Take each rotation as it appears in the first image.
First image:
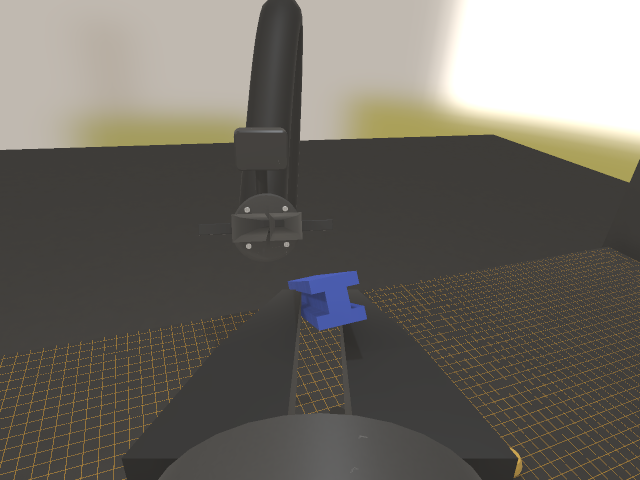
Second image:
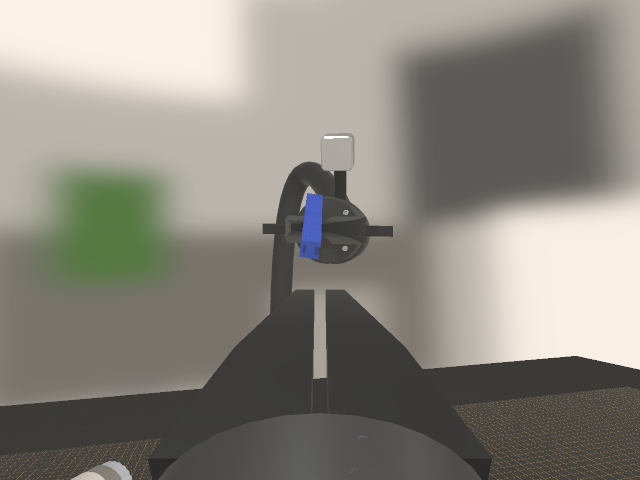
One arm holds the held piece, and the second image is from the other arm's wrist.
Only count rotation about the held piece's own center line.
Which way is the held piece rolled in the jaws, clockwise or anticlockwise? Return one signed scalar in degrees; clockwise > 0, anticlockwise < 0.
-12
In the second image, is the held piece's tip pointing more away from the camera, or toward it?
toward
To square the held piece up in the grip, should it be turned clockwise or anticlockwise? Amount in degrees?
12° clockwise
